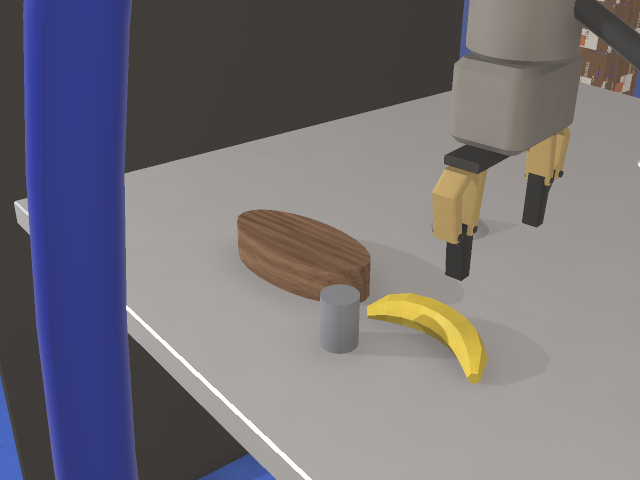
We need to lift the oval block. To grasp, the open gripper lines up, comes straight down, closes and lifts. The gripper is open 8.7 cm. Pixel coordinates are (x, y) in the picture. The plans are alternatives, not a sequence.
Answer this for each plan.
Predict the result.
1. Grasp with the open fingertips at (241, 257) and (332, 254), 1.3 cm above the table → A finger hits the oval block on the way in.
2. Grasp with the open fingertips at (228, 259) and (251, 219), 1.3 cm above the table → It slips out as the fingers close.
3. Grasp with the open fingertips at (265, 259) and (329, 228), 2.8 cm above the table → It's held firmly, and lifts cleanly.
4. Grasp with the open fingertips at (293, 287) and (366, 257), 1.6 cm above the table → It's held firmly, and lifts cleanly.
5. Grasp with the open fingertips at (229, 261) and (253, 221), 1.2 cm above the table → It slips out as the fingers close.
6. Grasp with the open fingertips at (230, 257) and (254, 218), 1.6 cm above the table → It slips out as the fingers close.
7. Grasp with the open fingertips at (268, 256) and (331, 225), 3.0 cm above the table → It's held firmly, and lifts cleanly.
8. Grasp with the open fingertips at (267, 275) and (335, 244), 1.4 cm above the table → It's held firmly, and lifts cleanly.
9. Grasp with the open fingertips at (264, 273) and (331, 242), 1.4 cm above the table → It's held firmly, and lifts cleanly.
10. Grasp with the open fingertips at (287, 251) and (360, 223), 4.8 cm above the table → The fingers miss it, and close on air.
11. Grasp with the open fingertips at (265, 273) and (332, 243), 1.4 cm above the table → It's held firmly, and lifts cleanly.
